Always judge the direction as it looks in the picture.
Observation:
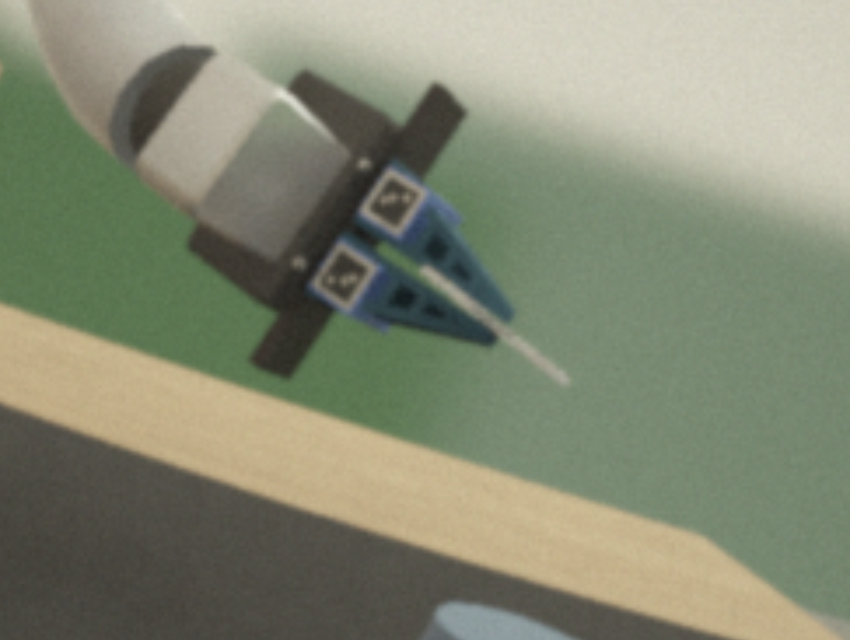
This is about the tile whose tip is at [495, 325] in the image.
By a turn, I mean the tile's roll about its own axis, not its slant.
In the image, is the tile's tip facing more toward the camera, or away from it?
Toward
